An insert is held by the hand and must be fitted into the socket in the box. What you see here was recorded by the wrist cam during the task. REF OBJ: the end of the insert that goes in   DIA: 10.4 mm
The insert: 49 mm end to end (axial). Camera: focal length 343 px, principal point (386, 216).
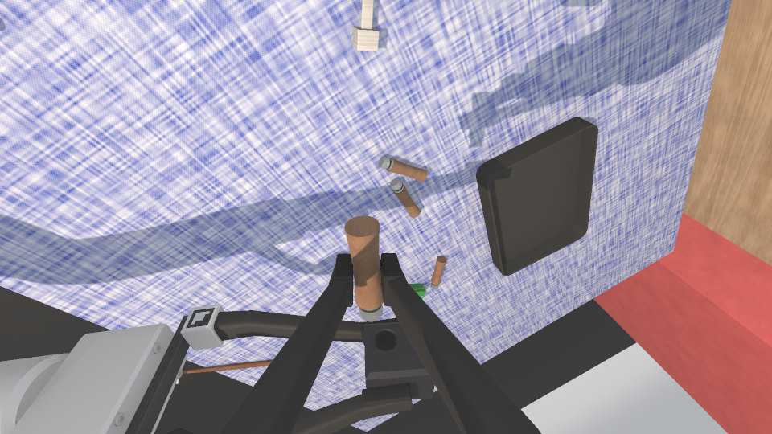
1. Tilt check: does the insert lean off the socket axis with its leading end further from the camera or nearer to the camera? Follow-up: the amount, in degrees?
Further, 0.1°
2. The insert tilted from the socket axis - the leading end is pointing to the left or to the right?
Right
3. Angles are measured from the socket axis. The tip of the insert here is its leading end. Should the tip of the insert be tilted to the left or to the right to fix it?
The tip should be tilted to the left.
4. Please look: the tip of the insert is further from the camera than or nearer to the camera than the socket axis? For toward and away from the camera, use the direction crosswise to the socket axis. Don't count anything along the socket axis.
Further
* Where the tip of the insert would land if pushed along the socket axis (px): (372, 333)
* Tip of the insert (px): (371, 312)
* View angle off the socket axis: 34.6°
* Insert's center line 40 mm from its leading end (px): (364, 245)
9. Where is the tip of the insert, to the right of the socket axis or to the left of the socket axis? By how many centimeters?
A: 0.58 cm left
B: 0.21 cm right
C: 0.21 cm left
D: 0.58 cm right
A
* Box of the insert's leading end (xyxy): [360, 304, 382, 321]
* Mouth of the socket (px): (385, 339)
